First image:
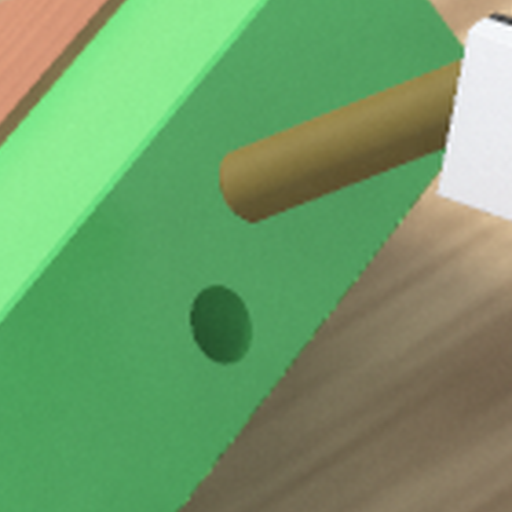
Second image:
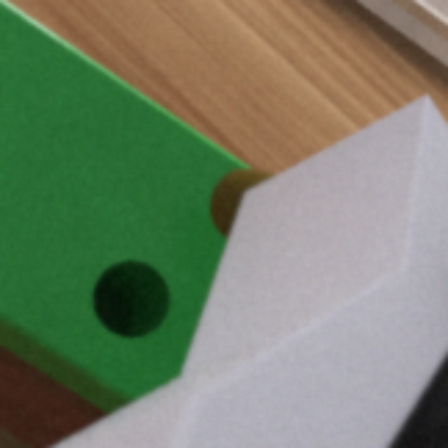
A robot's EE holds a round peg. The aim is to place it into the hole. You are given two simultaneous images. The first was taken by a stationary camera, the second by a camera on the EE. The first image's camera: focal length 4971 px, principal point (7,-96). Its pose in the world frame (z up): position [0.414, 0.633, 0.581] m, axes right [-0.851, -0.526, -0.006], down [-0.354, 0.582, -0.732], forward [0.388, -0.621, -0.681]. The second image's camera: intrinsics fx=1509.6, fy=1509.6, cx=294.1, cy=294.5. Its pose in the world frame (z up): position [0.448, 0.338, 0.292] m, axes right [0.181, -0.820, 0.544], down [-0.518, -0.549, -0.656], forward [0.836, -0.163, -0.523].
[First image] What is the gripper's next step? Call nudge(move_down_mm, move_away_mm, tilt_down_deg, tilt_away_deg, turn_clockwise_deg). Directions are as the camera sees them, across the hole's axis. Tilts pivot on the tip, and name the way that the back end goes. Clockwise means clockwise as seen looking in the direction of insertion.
nudge(12.8, 2.9, 4, -19, 0)
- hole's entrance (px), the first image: (221,325)
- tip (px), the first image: (235,190)
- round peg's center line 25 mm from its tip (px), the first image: (440,108)
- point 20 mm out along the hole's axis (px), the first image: (349,288)
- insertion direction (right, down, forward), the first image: [-0.61, 0.25, 0.75]
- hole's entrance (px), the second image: (131,299)
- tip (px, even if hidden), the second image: (240,204)
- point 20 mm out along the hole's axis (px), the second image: (161,283)
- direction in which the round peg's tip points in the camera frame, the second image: [-0.45, -0.17, 0.88]
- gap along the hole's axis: 11 mm
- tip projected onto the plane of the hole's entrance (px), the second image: (219,218)
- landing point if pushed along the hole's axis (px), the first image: (165,212)
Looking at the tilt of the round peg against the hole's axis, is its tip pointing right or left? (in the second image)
left
